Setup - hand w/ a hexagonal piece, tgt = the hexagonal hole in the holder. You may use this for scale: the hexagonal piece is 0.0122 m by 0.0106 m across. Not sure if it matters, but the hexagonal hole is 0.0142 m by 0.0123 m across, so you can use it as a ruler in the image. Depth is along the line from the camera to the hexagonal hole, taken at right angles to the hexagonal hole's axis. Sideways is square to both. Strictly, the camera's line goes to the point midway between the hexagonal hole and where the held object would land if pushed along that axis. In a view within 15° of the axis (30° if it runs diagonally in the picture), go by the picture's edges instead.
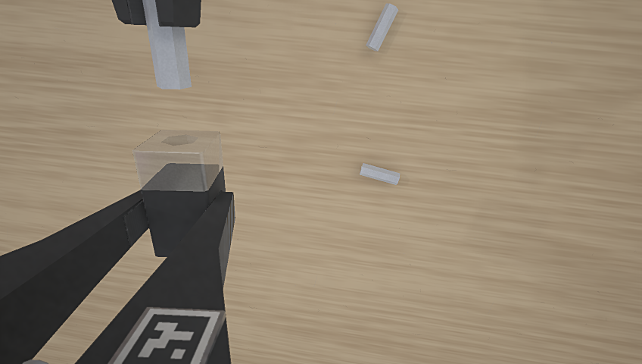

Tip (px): (174, 86)
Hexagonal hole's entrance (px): (180, 139)
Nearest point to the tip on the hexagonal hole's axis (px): (172, 87)
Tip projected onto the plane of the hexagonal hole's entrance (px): (181, 138)

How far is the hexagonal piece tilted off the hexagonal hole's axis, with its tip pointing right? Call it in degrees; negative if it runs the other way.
0

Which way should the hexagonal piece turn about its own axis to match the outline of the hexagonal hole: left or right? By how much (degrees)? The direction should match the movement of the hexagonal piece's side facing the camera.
22° right

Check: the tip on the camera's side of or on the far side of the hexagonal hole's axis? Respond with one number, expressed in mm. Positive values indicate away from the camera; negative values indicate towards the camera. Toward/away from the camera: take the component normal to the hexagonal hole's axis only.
2

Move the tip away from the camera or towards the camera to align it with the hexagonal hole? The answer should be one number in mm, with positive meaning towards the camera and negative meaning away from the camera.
2
